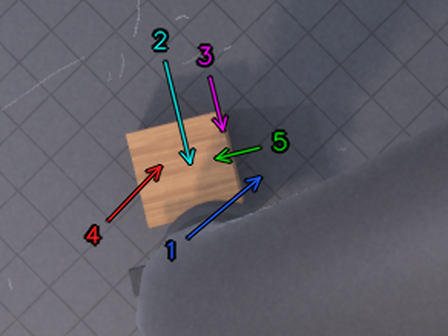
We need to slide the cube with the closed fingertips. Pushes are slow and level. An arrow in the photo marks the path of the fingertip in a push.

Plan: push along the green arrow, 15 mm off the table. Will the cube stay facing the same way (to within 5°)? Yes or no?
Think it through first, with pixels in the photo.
The push goes from [259, 147] to [216, 158].
In the photo, it goes mostly left.
The center of mass is at [187, 166].
The push's line passes through the center of mass.
Pushing left, through the center of mass, slides it with almost no turn.
Answer: Yes
